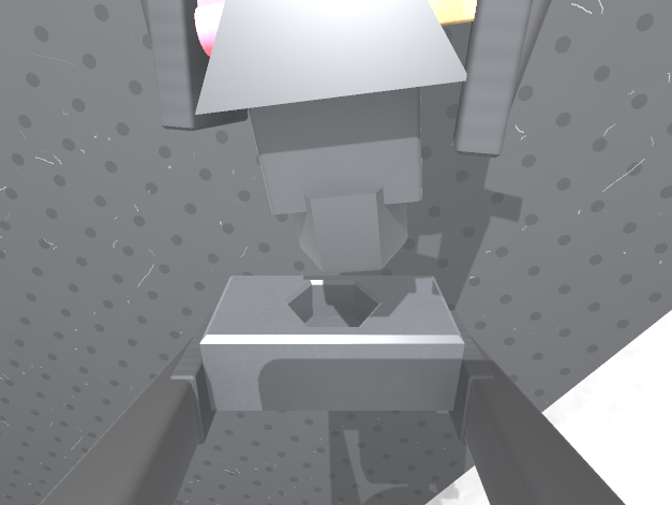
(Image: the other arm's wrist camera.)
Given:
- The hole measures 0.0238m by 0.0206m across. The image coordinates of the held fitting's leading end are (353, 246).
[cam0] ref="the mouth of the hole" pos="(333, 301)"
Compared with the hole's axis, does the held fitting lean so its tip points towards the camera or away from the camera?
away
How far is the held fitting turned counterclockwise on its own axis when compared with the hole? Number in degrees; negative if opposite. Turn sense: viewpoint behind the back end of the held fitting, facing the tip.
-4
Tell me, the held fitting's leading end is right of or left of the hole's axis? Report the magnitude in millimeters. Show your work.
Tip at (353, 246), hole at (333, 301)
Gap along the axis ≈ 24.6 mm
Pushed straight in, it lands at (350, 350)
Its miss has a component of 18.1 px right
Scale that way ≈ 4.21 px/mm
Offset = 18.1 / 4.21 = 4.3 mm
Answer: right, 4.3 mm
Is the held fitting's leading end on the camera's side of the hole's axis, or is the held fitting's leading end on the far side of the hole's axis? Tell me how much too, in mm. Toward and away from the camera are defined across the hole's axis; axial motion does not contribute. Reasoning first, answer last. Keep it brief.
Tip at (353, 246), hole at (333, 301)
Gap along the axis ≈ 24.6 mm
Pushed straight in, it lands at (350, 350)
Its miss has a component of 48.3 px towards the camera
Scale that way ≈ 2.45 px/mm
Offset = 48.3 / 2.45 = 19.7 mm
Answer: camera's side, 19.7 mm
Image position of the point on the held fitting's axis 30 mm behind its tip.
(332, 78)
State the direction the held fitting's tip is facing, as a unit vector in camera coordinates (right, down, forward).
[0.13, 0.83, 0.54]
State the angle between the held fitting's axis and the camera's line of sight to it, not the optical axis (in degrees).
59°
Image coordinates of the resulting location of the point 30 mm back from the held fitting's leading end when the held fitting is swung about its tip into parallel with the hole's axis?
(357, 74)
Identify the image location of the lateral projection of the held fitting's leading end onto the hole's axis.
(333, 211)
